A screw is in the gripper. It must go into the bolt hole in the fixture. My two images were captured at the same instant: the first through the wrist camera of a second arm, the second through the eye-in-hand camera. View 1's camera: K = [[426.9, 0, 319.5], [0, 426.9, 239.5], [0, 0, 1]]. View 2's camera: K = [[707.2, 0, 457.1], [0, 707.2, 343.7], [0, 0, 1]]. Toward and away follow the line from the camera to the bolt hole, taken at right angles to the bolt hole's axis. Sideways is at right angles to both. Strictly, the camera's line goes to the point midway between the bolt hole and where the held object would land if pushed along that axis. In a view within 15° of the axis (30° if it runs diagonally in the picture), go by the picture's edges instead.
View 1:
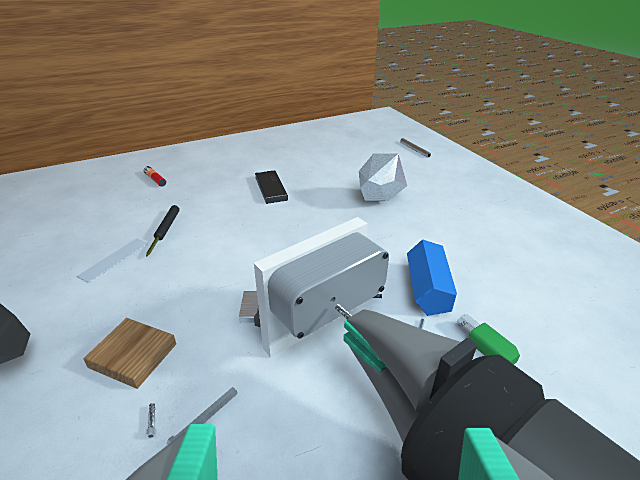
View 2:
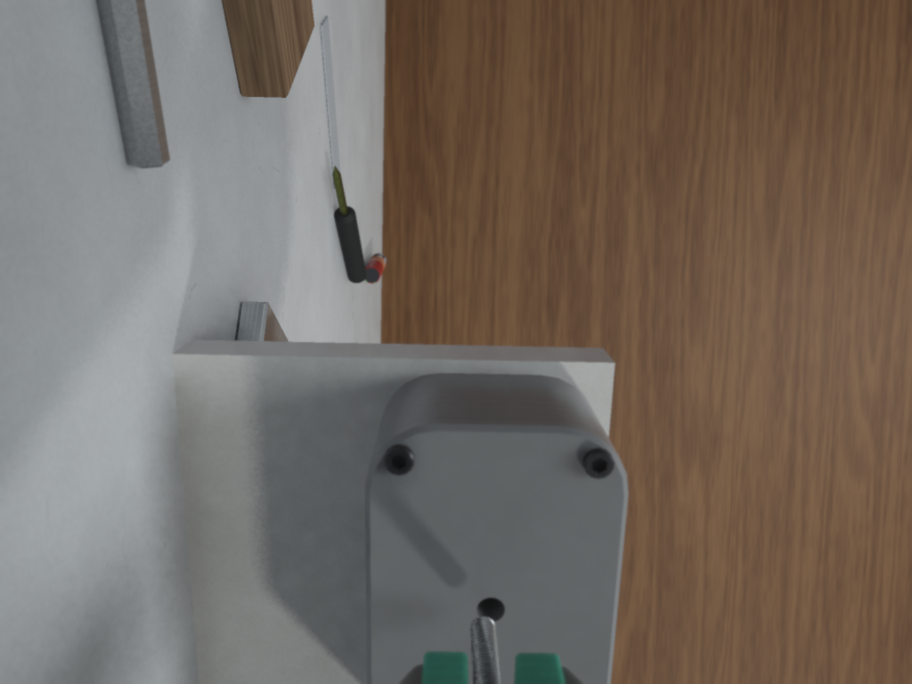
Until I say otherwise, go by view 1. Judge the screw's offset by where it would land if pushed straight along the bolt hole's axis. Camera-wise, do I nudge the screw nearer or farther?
nearer
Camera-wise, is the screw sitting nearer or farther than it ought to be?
farther
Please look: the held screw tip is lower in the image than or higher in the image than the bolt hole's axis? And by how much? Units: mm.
lower, 1 mm
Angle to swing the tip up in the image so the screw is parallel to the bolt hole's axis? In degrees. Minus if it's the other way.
0.0
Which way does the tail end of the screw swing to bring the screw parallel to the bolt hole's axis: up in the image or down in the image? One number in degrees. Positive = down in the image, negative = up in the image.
0.0
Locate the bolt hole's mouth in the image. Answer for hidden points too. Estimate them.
(332, 300)
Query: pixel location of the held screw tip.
(336, 306)
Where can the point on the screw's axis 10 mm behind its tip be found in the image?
(347, 315)
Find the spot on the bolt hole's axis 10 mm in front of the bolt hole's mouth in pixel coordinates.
(342, 308)
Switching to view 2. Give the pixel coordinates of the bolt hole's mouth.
(490, 609)
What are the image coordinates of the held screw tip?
(482, 626)
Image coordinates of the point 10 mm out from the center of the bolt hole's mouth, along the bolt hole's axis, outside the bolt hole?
(494, 650)
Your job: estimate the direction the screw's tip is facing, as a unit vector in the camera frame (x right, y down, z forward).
[-0.01, -0.26, 0.97]
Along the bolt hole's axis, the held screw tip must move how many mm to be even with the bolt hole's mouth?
5 mm
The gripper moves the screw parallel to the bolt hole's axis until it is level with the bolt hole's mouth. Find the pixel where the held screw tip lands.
(481, 607)
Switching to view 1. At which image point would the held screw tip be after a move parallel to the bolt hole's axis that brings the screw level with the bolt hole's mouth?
(332, 302)
